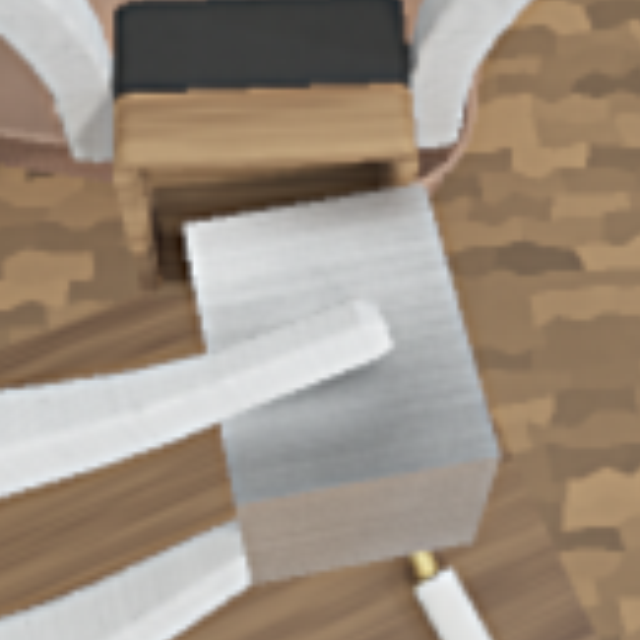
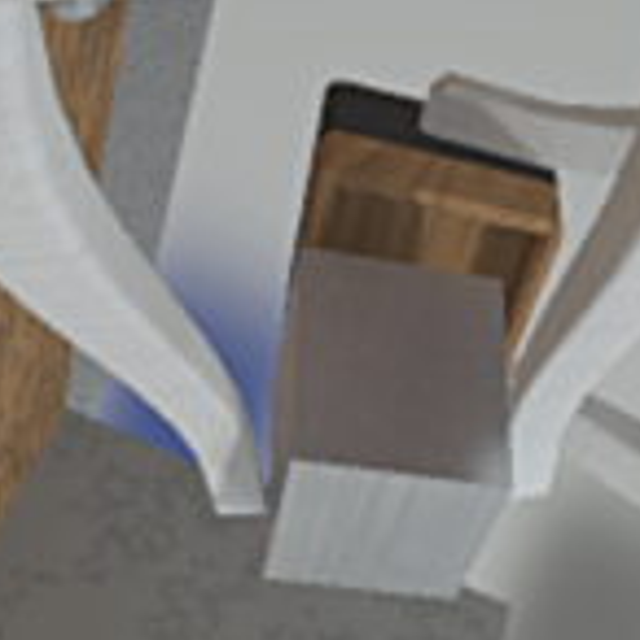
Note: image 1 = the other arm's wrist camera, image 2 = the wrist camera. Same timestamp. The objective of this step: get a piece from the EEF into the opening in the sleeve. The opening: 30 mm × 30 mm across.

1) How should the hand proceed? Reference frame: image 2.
Tilt the piece's back end 9 deg toward the camera, pivoting on its leading end. Shift the piece 5 mm right and 4 mm toward the camera. Then guide it straight in.

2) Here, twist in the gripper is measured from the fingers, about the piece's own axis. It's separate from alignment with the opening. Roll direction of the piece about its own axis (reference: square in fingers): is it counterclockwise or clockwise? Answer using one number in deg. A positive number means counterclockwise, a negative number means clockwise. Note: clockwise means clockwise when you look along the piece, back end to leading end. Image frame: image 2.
-14
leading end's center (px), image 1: [306, 266]
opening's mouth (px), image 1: [268, 232]
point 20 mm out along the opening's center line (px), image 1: [275, 376]
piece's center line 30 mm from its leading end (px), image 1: [354, 478]
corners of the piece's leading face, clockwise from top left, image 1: [184, 225], [423, 183], [410, 302], [205, 338]
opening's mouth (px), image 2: [413, 302]
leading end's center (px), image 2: [380, 335]
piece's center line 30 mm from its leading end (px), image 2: [380, 499]
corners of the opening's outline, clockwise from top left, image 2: [335, 189], [542, 238], [479, 396], [298, 359]
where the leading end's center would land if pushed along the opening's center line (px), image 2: [381, 322]
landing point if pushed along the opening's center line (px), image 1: [305, 245]

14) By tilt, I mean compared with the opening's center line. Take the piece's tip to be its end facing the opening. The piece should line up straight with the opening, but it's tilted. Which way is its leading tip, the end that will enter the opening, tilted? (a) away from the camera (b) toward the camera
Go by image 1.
a

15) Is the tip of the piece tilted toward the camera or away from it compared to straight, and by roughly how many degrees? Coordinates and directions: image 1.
Away from the camera, 3°
